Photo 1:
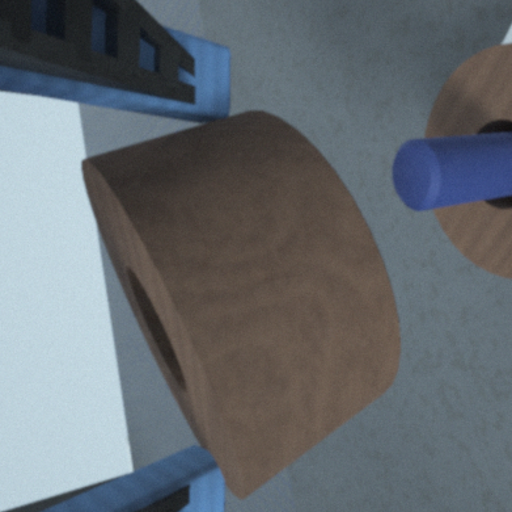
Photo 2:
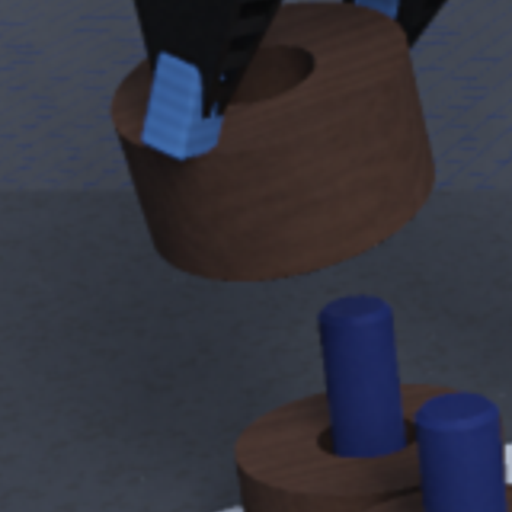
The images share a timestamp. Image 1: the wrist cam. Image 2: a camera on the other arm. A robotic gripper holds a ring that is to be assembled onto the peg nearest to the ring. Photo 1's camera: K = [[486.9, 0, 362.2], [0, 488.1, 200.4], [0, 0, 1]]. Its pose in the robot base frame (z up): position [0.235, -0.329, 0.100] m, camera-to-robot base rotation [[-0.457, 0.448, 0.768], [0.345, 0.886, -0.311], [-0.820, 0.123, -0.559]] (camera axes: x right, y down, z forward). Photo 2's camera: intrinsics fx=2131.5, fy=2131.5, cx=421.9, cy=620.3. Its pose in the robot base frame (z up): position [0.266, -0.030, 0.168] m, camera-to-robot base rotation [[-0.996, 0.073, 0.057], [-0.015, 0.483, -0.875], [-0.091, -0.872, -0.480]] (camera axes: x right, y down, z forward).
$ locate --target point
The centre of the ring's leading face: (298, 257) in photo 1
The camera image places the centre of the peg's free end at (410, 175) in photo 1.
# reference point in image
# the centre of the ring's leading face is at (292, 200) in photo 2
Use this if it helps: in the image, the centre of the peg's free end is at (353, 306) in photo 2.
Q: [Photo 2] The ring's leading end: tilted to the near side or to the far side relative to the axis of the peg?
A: far side

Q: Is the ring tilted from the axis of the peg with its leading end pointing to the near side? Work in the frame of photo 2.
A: no

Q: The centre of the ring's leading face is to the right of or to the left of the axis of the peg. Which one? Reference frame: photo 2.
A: left

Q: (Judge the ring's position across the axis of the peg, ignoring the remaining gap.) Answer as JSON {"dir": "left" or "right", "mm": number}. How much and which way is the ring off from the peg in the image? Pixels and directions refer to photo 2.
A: {"dir": "left", "mm": 7.6}

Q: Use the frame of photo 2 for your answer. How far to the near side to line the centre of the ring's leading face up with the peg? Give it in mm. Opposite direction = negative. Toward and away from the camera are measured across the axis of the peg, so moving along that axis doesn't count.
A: -7.2

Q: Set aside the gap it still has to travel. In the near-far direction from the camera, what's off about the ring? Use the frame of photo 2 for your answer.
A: It's too near the camera.

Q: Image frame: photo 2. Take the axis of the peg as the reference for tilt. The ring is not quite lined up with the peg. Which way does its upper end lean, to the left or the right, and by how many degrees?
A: To the left, 7°

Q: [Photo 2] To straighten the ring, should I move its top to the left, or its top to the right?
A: Top to the right
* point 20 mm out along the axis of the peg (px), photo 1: (304, 189)
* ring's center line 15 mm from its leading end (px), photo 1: (203, 305)
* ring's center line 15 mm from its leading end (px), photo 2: (268, 113)
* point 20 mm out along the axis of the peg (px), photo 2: (340, 185)
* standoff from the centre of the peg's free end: 20.8 mm
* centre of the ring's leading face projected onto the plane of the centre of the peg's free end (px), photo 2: (308, 327)
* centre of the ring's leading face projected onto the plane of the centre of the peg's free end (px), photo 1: (406, 235)
